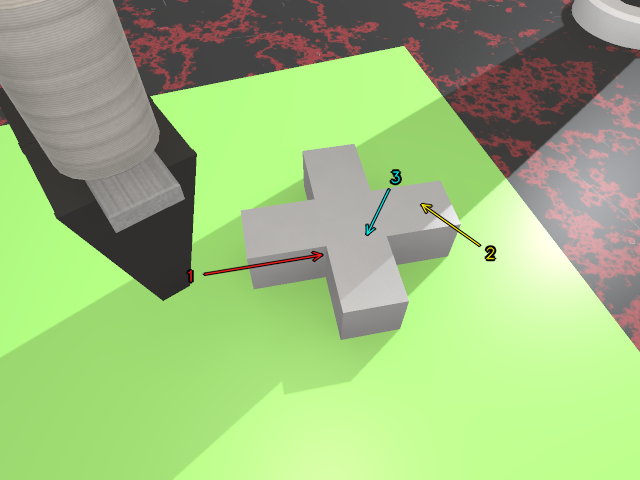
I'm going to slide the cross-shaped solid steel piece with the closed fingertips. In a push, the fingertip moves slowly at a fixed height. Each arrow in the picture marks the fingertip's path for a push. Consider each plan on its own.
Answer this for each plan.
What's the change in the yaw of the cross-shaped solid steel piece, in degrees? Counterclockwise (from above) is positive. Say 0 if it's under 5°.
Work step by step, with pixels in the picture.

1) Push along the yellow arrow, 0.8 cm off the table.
Center of mass: (348, 234)
Path: (479, 245) to (422, 204)
Looking along the push, its line passes 4.7 cm right of the center of mass.
Pushing on the right turns it counterclockwise.
Answer: 20

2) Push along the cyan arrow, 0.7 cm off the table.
Center of mass: (348, 234)
Path: (388, 189) to (367, 234)
Looking along the push, its line passes 0.7 cm left of the center of mass.
Pushing on the left turns it clockwise.
Answer: -8
